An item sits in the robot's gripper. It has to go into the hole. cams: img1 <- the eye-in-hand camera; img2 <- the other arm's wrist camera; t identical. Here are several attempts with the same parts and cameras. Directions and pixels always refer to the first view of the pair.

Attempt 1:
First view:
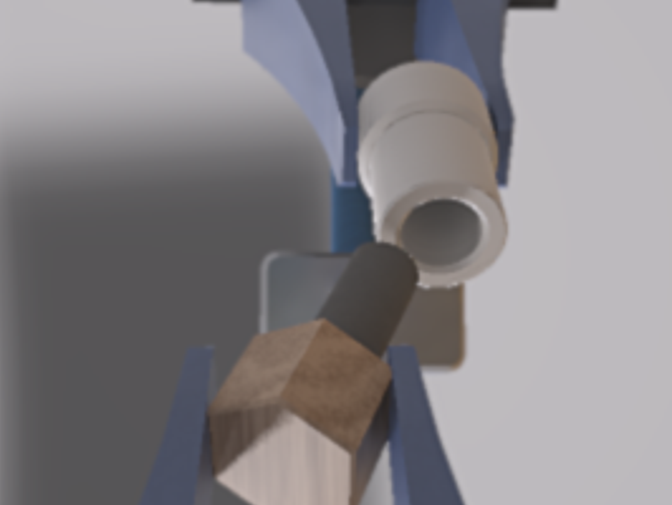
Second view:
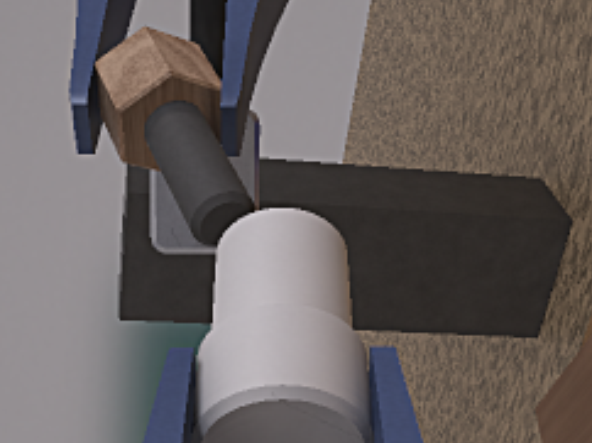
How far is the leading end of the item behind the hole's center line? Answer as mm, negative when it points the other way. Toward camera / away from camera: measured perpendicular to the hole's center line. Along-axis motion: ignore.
0.6
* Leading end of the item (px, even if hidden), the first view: (386, 267)
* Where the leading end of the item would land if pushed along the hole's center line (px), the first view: (384, 248)

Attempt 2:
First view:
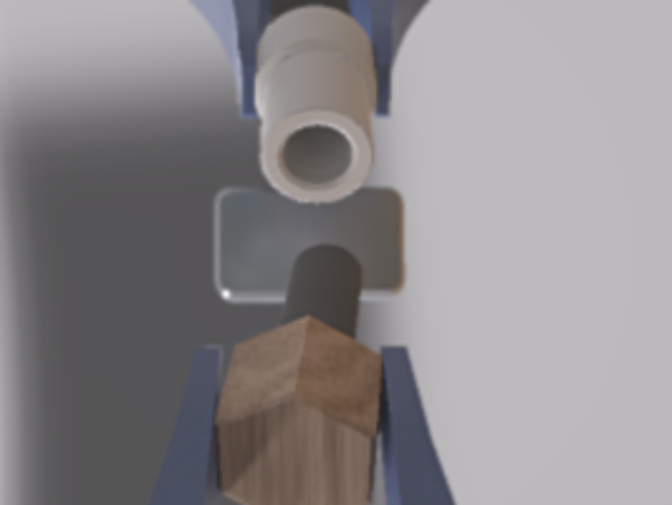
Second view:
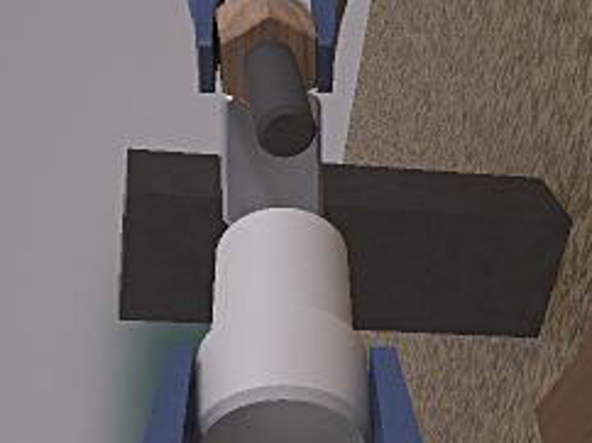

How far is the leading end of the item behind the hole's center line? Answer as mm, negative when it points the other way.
-1.2

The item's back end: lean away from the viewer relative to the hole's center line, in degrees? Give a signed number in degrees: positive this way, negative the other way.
-6
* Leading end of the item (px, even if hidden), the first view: (328, 270)
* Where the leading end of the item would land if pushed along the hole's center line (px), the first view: (323, 150)
